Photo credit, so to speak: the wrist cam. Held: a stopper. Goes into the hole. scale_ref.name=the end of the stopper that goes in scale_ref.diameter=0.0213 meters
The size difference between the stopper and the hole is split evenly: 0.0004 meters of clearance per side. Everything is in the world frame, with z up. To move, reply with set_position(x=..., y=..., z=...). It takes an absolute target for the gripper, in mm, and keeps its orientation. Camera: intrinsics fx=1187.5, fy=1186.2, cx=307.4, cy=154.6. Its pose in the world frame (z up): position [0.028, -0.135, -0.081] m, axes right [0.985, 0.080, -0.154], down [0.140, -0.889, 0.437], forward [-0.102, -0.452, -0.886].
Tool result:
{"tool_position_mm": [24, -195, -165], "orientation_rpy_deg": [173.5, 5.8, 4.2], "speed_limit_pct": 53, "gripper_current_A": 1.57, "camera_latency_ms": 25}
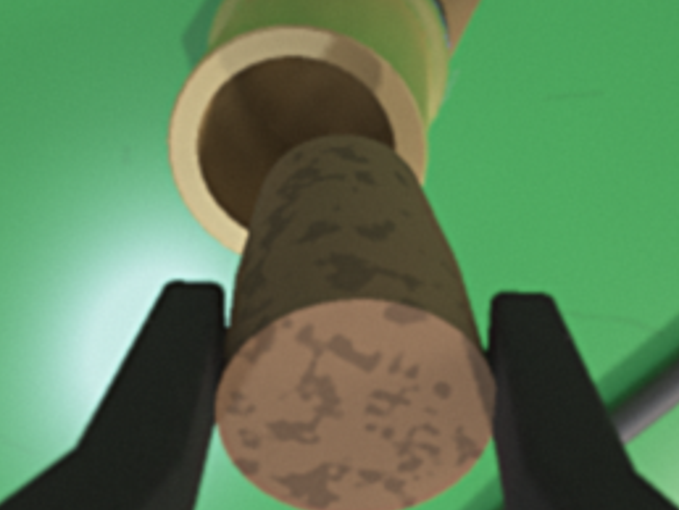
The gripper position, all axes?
[24, -195, -165]
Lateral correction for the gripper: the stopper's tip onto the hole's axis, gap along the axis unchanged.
set_position(x=18, y=-193, z=-165)
